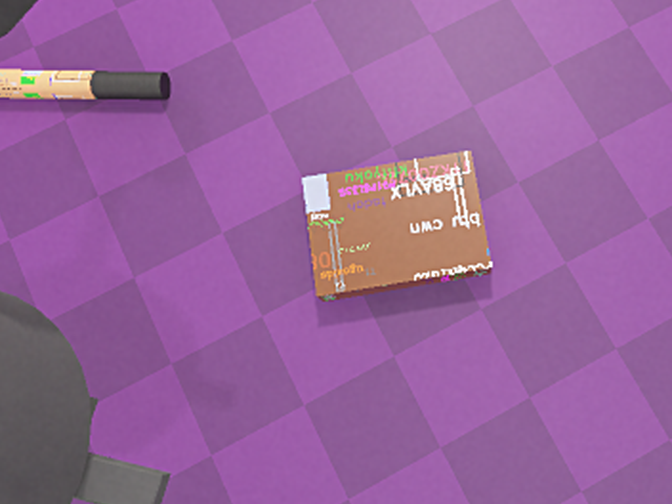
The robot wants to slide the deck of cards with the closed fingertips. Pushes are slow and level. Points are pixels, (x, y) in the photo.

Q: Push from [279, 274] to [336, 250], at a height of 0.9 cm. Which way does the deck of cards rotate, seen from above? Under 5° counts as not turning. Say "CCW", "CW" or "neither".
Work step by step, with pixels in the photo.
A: In the photo, it goes mostly right.
The center of mass is at [397, 226].
The push's line passes through the center of mass.
Pushing right, through the center of mass, slides it with almost no turn.
Answer: neither
